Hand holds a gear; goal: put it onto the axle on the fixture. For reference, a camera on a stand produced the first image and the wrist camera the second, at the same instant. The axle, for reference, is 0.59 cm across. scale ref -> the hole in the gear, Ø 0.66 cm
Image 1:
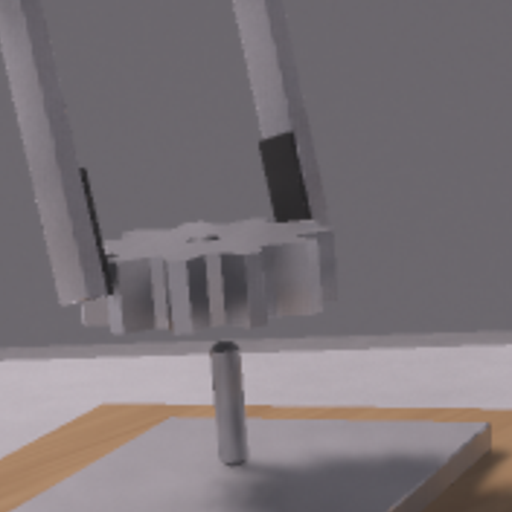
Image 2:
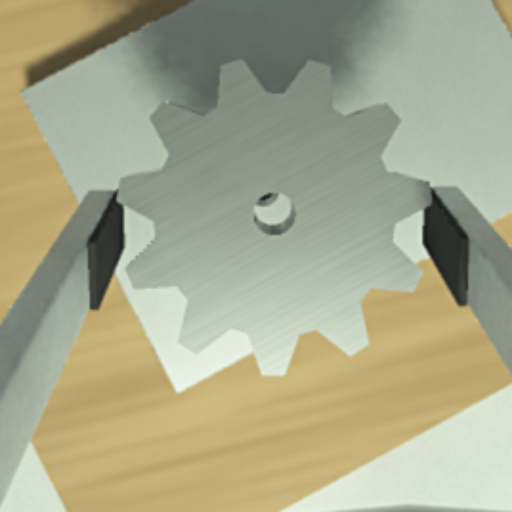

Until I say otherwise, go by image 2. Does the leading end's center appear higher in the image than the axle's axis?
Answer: No
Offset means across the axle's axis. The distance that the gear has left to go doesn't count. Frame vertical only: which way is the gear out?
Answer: Toward the bottom
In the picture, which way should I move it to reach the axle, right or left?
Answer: left
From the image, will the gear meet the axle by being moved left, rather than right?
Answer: Yes
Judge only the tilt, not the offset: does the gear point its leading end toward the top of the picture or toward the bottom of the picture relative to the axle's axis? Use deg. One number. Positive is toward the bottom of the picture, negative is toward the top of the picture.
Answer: 0
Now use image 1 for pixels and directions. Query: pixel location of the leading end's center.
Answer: (209,308)
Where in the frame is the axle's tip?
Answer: (224,342)
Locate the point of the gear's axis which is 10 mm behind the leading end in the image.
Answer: (205,257)
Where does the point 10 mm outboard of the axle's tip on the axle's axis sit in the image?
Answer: (220,291)
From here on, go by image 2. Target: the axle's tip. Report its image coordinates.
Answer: (263,190)
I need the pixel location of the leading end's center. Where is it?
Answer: (272,205)
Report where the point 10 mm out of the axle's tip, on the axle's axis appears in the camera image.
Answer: (264,195)
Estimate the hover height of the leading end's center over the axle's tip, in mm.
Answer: 6.8 mm
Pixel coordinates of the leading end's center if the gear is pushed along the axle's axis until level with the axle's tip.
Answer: (271,201)
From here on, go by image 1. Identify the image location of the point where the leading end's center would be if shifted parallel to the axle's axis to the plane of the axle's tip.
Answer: (212,343)
